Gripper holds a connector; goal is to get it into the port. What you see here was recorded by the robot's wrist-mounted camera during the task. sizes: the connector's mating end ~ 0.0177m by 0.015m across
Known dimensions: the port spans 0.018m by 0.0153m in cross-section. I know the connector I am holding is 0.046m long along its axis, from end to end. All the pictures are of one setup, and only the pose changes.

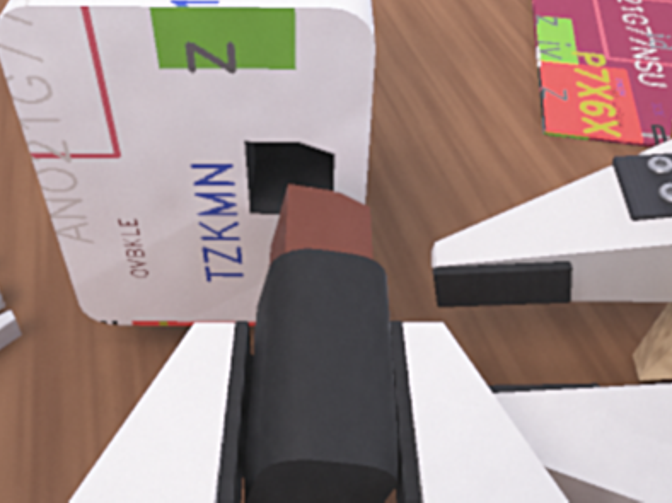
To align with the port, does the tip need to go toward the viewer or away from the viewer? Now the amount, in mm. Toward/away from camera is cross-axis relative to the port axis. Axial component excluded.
8 mm toward
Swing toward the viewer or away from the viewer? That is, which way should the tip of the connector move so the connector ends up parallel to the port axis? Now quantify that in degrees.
3° away
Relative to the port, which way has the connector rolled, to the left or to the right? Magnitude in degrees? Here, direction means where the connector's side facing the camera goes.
12° right
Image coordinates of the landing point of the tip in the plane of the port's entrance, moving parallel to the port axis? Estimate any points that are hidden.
[320, 210]
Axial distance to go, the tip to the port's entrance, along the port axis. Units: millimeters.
3 mm

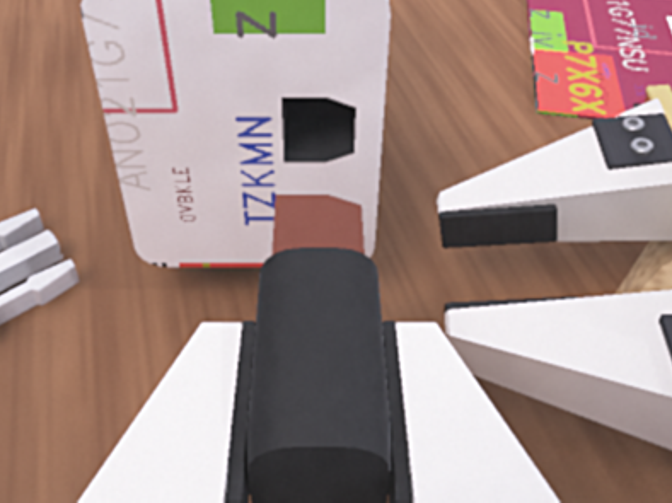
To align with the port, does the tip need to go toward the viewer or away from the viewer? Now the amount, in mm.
0 mm
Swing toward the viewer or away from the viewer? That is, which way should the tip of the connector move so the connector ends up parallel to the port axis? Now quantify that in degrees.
0°
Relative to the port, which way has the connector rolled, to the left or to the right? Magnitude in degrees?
0°
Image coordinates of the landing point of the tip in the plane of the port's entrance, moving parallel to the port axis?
[318, 130]
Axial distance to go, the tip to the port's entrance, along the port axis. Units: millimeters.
27 mm

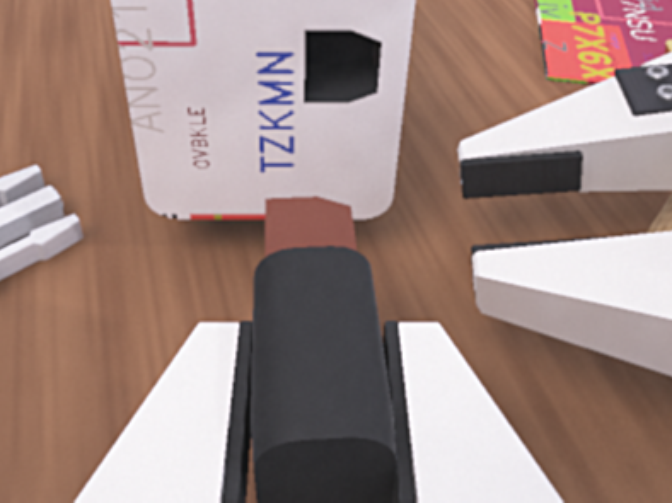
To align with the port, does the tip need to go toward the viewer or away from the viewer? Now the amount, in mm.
15 mm toward
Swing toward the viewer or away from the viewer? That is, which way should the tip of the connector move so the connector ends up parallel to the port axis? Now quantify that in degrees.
2° toward
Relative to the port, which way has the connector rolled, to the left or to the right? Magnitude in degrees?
1° left
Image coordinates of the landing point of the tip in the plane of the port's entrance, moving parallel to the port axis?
[308, 125]
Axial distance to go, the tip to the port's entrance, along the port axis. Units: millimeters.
30 mm

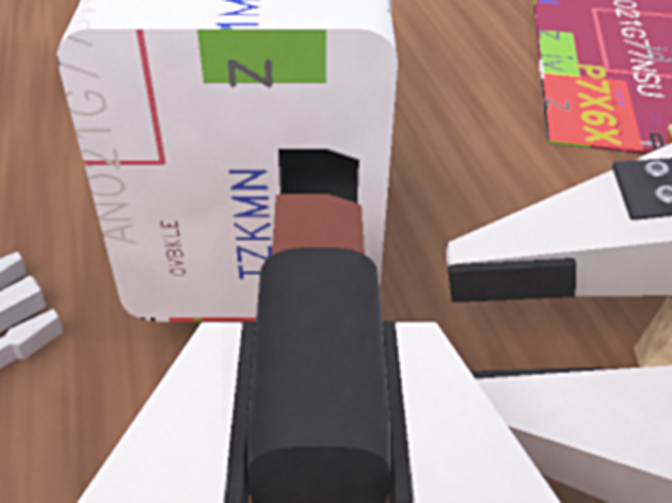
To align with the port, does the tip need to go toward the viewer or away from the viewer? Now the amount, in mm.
0 mm
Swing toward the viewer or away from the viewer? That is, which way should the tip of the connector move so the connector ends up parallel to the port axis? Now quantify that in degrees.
0°
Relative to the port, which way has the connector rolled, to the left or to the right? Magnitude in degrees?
0°
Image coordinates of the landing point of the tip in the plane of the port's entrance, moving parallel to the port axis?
[318, 183]
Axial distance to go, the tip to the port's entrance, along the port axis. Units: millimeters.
11 mm

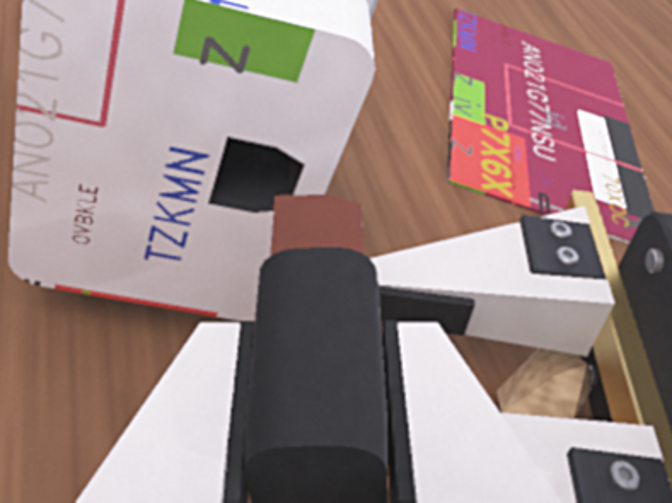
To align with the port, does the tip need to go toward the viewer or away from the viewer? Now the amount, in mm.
2 mm toward
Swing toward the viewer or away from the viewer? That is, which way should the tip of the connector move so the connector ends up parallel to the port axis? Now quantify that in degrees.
0°
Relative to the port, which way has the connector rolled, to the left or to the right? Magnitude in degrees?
19° left
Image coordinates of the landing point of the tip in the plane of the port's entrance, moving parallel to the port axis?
[320, 190]
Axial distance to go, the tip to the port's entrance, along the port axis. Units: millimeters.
10 mm

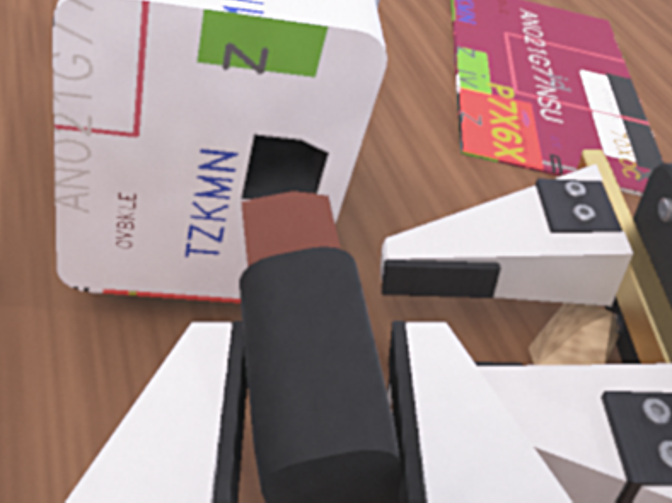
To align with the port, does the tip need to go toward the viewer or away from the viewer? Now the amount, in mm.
3 mm away
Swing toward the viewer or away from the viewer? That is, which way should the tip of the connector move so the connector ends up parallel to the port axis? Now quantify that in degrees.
2° away
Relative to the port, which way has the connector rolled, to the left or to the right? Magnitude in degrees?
18° left
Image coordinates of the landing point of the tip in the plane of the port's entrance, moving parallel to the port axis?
[288, 160]
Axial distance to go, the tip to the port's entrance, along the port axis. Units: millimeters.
17 mm

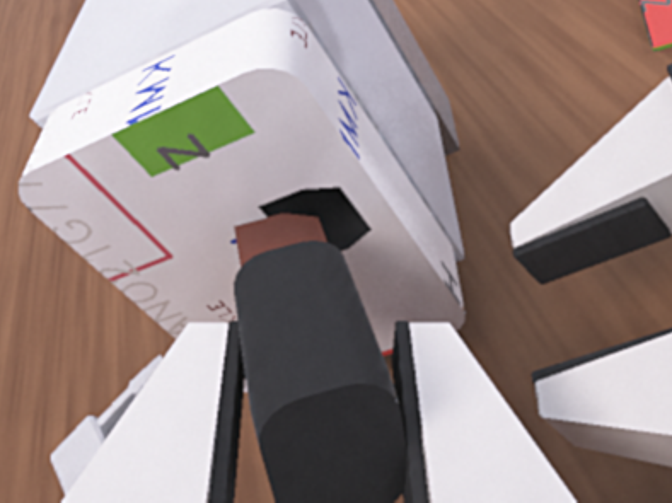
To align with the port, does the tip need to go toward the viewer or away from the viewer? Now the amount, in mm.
5 mm toward
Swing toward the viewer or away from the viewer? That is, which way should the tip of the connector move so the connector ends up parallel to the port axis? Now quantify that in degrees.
16° toward
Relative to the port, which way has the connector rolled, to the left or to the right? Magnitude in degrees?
20° right
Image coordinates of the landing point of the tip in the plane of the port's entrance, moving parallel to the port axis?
[284, 241]
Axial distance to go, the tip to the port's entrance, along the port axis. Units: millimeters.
3 mm

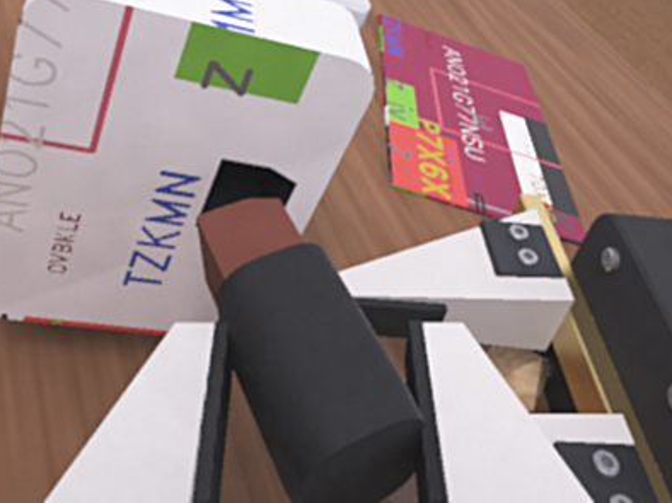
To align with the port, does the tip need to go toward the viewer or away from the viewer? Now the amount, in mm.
0 mm
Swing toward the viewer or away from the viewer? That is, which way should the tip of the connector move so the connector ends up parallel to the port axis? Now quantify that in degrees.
1° away
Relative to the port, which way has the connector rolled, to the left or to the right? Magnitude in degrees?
21° left
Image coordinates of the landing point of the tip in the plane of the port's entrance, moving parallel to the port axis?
[238, 199]
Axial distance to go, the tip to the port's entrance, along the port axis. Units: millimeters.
9 mm
